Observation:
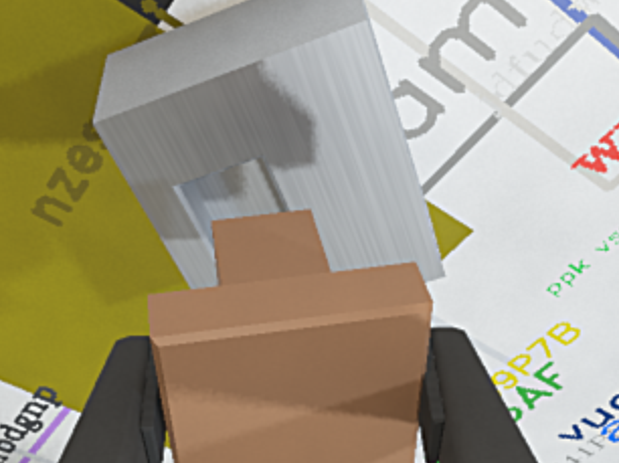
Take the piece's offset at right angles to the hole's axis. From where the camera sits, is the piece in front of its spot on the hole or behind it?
in front
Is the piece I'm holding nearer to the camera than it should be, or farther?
It's nearer than it should be.
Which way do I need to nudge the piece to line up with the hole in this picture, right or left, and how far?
Left, 3.2 mm
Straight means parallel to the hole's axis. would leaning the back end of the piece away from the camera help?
yes
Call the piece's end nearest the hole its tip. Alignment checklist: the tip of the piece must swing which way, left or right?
right
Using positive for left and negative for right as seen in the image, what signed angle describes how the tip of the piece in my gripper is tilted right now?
6.7°
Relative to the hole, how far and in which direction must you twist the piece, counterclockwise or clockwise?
Twist it 18.8° counterclockwise.
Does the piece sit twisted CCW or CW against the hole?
It sits twisted 18.8° CW.
